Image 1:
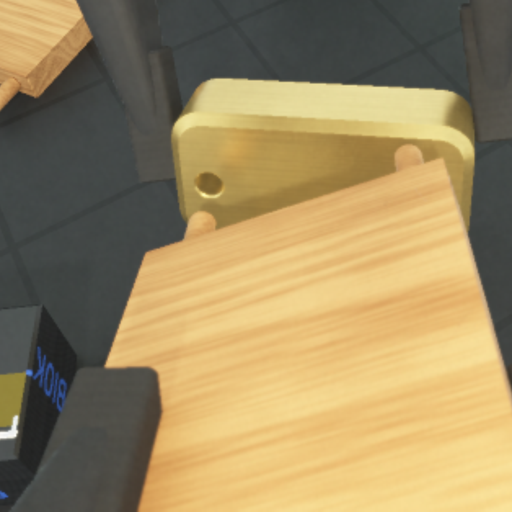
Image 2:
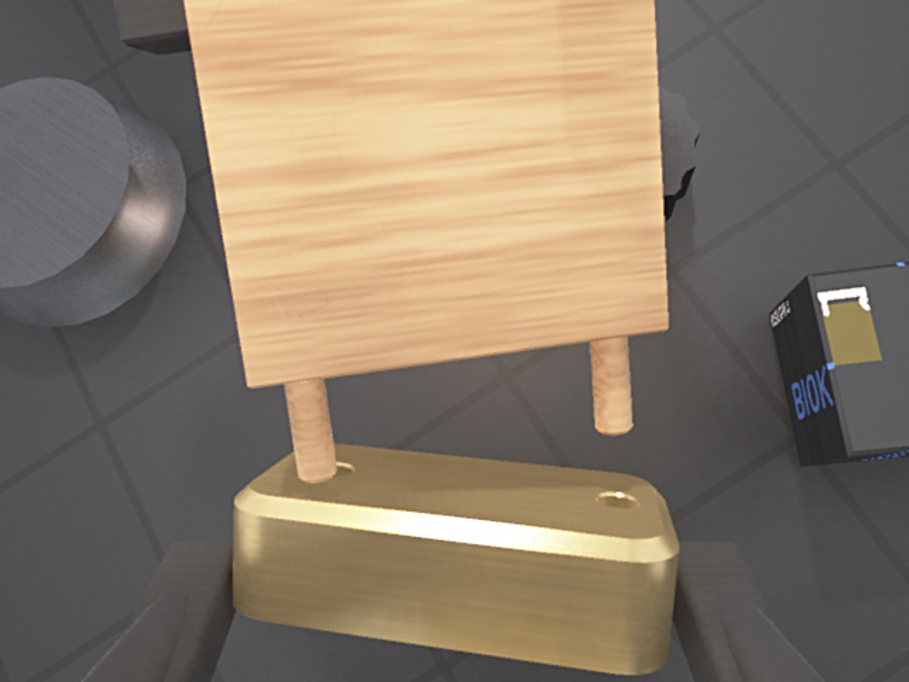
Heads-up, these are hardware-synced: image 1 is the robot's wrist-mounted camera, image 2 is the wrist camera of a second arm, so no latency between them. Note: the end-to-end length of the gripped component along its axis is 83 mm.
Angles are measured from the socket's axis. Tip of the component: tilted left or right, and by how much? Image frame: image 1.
Left by 6°
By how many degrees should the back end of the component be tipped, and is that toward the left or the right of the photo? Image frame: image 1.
6°, toward the left.
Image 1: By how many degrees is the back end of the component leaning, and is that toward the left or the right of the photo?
6°, toward the right.
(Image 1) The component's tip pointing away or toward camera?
away
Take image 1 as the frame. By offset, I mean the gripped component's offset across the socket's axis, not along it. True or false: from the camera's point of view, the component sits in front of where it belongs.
True
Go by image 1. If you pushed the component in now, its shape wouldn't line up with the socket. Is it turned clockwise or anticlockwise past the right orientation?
It's turned anticlockwise past it.
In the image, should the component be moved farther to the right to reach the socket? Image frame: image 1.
Yes
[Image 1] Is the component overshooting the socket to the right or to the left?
left
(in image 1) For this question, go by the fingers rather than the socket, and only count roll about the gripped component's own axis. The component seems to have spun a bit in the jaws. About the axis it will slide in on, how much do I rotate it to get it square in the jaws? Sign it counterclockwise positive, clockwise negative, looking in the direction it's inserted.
-19°
